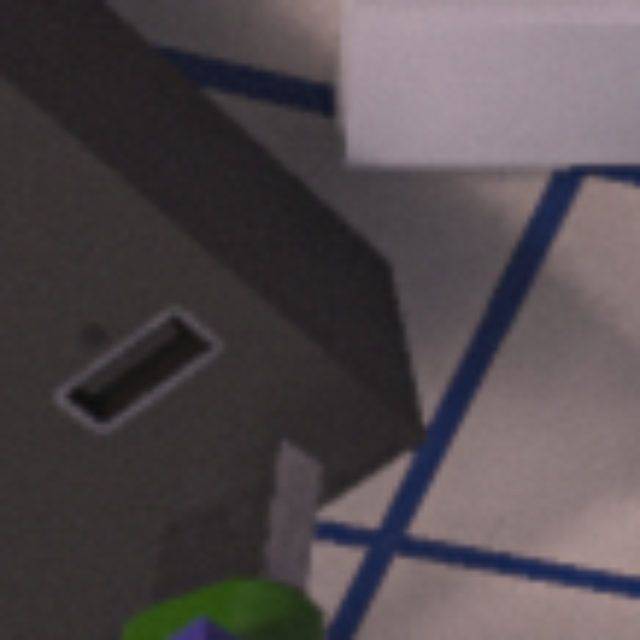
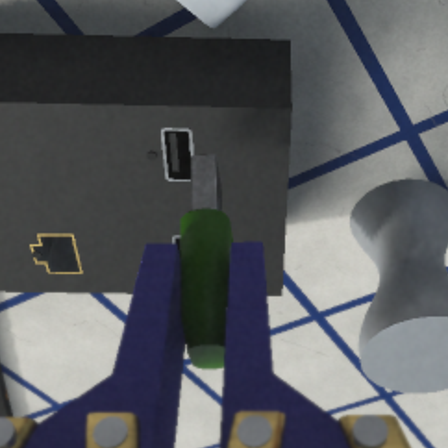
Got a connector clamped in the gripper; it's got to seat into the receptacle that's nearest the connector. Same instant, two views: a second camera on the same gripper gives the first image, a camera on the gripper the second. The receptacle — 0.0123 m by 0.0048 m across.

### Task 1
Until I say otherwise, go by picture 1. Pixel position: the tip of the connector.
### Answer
(245, 473)
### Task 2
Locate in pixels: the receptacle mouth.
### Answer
(137, 371)
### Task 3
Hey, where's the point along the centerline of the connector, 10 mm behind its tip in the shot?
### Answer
(227, 593)
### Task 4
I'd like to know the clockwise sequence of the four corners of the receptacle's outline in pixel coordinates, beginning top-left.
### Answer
(60, 395), (174, 312), (216, 346), (102, 427)
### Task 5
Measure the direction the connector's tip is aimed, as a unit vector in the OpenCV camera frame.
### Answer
[0.15, -0.75, 0.64]
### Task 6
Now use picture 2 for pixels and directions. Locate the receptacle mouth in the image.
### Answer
(178, 155)
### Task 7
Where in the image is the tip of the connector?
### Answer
(206, 171)
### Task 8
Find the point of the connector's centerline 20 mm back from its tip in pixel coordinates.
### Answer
(208, 270)
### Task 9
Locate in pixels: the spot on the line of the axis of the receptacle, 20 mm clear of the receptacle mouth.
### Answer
(169, 227)
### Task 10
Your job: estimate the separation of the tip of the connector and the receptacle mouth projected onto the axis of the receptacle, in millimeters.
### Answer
10.2
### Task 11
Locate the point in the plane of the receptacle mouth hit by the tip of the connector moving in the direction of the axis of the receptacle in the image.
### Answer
(209, 136)
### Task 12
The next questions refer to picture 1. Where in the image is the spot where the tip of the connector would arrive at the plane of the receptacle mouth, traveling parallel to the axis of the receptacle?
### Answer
(237, 382)
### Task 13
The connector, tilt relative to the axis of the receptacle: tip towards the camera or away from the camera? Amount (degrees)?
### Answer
14.2° towards
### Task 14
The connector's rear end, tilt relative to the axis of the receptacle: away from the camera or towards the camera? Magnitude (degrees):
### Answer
14.2° away
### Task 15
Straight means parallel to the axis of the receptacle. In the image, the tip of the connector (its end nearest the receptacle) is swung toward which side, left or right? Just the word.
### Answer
right
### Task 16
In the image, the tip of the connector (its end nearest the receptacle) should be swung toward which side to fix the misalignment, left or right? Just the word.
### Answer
left
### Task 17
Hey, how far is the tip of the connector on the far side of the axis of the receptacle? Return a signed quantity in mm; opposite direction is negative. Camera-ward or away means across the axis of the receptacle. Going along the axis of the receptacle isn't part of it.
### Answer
1.8
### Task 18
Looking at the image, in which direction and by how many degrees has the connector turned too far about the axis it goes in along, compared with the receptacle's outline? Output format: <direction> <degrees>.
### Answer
counterclockwise 3.4
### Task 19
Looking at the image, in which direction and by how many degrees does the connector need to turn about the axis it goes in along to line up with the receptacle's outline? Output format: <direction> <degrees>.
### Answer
clockwise 3.4
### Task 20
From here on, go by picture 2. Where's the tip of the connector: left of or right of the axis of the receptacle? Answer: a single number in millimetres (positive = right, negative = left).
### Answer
5.7
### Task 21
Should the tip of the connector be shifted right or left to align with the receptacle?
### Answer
left
